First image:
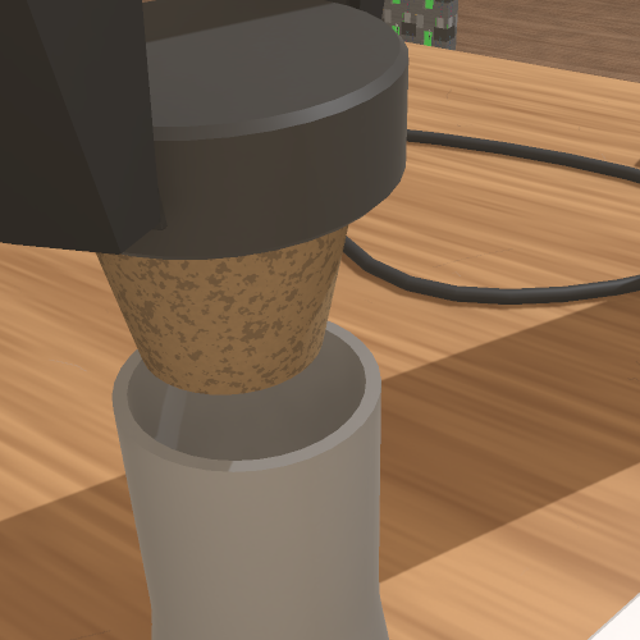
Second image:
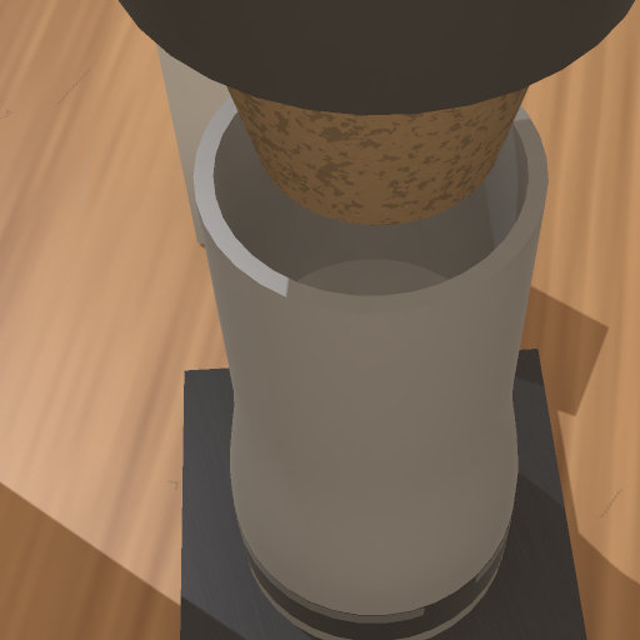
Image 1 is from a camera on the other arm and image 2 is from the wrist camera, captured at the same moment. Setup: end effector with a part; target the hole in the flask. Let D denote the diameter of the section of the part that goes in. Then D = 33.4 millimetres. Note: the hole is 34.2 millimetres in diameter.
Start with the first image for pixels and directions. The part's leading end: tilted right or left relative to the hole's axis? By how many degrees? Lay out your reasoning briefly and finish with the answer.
Leading end at (231, 338)
30 mm back along its center line: (211, 134)
If it were straight, that would be at (211, 134)
The difference has a component of 0.0 px left
At about 8.29 px/mm, that's 0.0 / 8.29 = 0.0 mm
Its upper end leans asin(0.0 / 30) = 0° that way
Answer: 0°

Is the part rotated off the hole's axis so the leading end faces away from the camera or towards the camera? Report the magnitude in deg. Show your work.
If it were straight, the part would be seen about 56° from end-on
It's seen about 56° from end-on
Its upper end leans 56 - 56 = 0°
Answer: 0°
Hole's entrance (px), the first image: (246, 381)
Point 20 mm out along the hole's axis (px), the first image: (235, 259)
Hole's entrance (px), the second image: (371, 167)
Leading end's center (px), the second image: (378, 128)
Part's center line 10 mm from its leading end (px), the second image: (377, 56)
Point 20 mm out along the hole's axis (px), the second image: (369, 26)
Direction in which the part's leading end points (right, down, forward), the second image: [-0.01, 0.54, 0.84]
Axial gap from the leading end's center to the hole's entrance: 7.5 mm
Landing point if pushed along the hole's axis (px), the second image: (378, 176)
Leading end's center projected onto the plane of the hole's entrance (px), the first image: (235, 381)

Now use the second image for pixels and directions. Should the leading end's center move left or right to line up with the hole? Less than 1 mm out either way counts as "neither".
neither

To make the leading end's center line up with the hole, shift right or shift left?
Left
